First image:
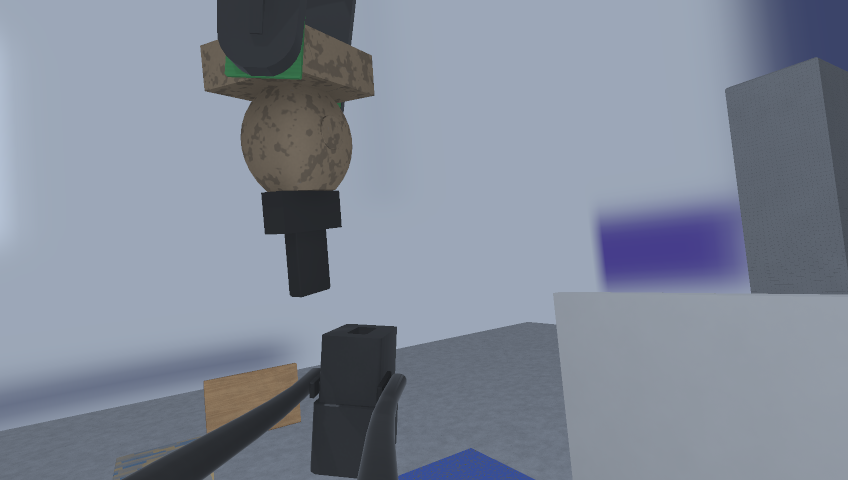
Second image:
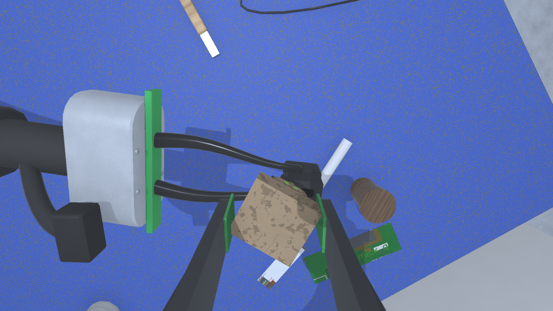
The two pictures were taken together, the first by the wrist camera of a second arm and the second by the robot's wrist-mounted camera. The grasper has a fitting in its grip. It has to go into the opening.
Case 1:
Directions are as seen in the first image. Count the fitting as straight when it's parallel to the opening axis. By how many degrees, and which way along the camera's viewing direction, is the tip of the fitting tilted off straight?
7° away from the camera

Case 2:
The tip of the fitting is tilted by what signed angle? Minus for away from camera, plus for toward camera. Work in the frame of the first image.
-7°

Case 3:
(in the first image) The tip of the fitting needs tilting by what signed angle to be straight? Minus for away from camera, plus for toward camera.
+7°

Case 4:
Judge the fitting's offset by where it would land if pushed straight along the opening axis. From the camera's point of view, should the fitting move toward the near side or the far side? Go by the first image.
Toward the far side.

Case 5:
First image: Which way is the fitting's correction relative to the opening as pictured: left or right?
Right

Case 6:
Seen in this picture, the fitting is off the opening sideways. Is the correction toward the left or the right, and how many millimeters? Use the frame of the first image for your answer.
Toward the right, 17.3 mm

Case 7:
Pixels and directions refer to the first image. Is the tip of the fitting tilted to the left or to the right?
The tip is tilted to the right.

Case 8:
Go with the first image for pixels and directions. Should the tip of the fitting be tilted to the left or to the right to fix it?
The tip should be tilted to the left.
